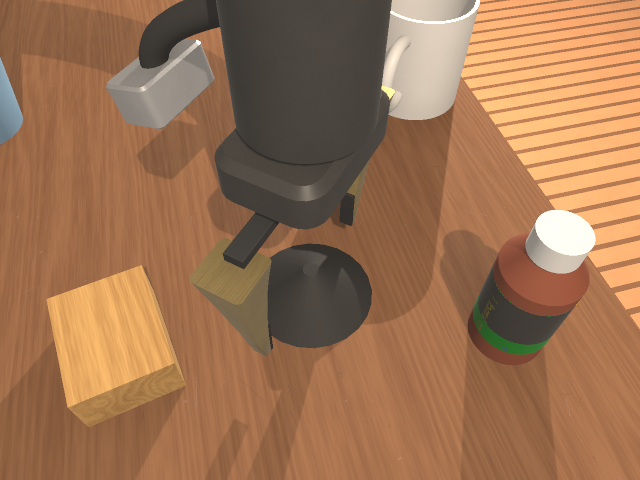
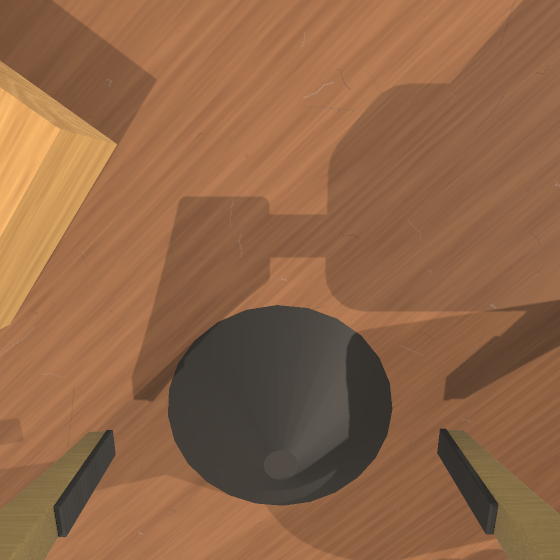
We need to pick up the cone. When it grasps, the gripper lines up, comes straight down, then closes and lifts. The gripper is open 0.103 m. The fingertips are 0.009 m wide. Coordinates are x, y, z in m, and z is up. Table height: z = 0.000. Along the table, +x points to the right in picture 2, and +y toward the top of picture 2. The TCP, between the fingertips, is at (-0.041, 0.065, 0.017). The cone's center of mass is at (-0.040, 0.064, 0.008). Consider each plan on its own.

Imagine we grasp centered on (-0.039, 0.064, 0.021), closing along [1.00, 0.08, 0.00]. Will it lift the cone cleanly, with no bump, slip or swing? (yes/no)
no

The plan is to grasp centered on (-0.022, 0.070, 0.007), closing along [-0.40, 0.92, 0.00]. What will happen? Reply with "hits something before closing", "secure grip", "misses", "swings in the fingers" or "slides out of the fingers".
slides out of the fingers

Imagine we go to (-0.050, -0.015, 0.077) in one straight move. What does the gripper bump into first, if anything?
Nothing

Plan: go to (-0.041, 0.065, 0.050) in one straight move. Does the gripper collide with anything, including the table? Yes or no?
No
